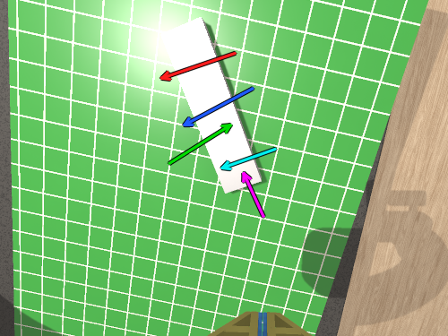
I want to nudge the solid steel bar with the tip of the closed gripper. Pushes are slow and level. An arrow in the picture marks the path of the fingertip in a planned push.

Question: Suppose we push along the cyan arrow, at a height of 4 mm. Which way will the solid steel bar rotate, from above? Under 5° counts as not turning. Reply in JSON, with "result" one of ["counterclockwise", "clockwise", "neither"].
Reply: {"result": "clockwise"}

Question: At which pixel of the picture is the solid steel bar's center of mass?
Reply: [215, 112]
